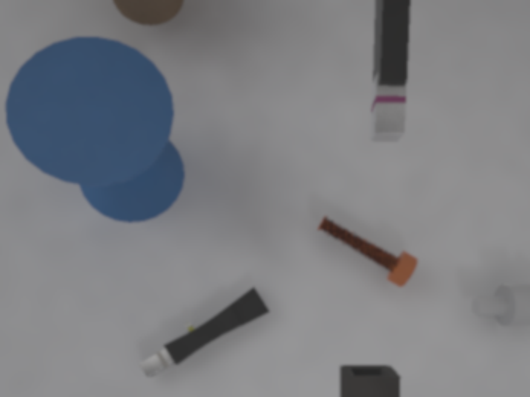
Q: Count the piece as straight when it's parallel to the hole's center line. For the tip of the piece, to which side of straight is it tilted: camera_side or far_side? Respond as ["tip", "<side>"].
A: ["tip", "far_side"]
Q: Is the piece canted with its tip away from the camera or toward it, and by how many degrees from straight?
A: Tip away from the camera, 6°
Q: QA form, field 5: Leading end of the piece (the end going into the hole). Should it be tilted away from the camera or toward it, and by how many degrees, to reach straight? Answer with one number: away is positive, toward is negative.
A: -6°
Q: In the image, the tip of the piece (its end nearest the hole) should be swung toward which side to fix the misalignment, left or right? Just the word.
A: right
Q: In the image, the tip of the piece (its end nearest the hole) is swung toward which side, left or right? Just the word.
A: left
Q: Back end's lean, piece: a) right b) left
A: a
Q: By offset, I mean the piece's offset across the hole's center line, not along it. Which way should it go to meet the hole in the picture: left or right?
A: Left
